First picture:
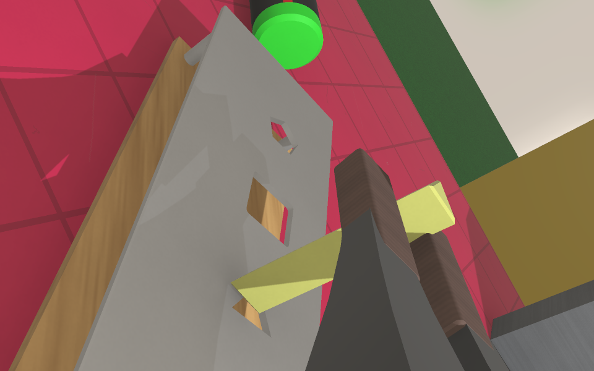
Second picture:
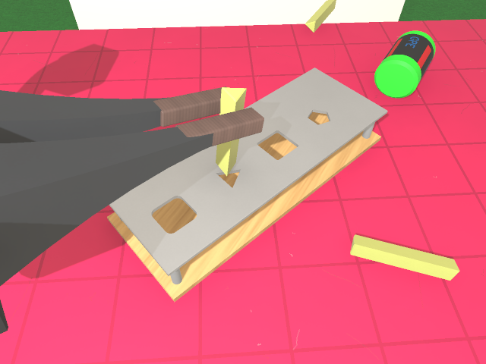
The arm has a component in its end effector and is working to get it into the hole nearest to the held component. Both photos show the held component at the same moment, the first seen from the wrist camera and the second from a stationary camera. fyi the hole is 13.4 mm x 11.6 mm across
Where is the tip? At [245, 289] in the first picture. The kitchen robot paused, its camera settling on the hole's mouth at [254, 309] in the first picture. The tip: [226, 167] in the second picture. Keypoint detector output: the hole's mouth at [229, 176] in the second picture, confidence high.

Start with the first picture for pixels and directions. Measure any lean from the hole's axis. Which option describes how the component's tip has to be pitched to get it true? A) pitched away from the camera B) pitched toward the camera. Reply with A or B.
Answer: A
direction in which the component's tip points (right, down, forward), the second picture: [-0.11, 0.61, 0.79]
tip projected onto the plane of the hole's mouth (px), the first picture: [240, 292]
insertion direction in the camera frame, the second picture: [-0.01, 0.63, 0.78]
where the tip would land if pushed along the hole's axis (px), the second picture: [226, 169]
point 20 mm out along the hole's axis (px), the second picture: [229, 150]
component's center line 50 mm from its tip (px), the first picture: [439, 197]
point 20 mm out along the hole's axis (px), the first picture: [320, 276]

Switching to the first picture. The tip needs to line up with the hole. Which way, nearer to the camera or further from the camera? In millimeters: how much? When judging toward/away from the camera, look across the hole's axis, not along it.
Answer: further, 2 mm
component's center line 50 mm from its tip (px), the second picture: [234, 93]

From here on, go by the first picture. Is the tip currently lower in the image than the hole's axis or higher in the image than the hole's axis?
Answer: higher

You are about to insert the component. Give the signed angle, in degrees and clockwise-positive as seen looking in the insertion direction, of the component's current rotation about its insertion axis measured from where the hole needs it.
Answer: +7°

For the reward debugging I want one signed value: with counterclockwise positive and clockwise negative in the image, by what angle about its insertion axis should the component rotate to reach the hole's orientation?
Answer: 7°

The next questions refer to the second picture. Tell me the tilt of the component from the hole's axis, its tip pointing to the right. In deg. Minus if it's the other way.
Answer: -6

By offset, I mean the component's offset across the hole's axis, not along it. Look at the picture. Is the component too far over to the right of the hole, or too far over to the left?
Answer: left
